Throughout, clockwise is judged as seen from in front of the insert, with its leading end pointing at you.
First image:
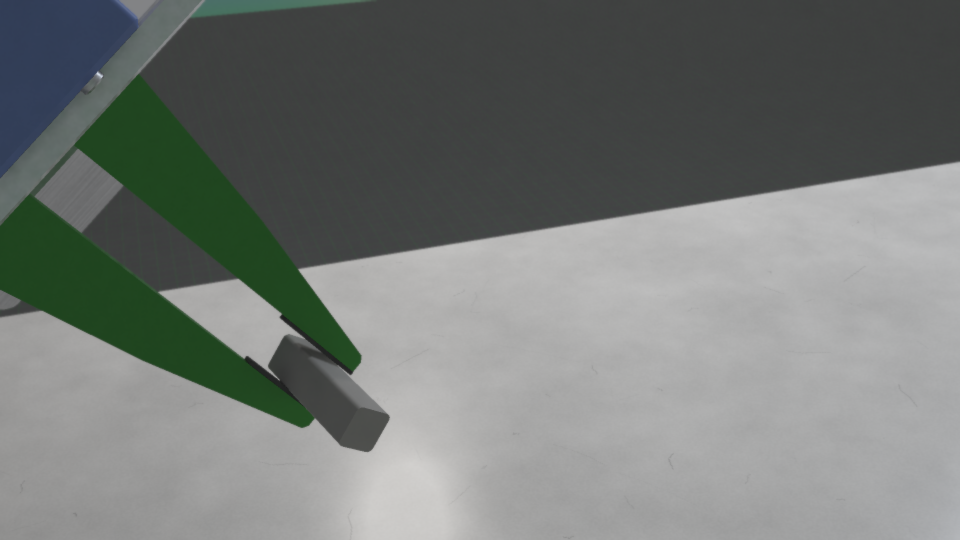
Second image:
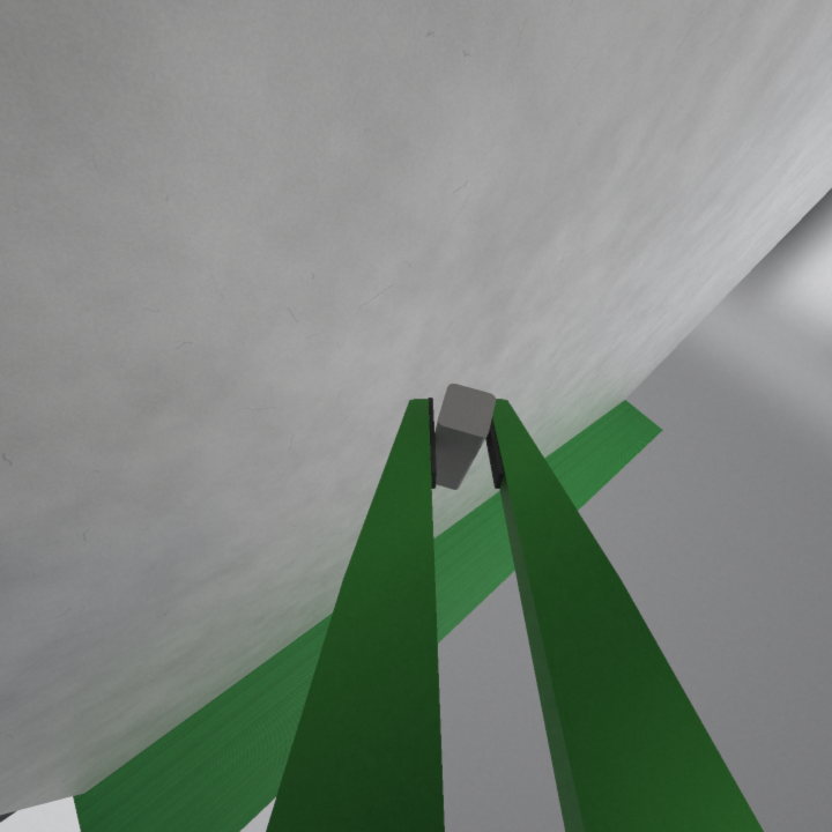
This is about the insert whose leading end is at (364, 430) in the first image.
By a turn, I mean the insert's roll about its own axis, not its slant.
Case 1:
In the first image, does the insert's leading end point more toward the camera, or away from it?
Toward
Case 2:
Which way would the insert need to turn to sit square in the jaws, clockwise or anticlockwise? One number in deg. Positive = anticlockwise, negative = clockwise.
-16
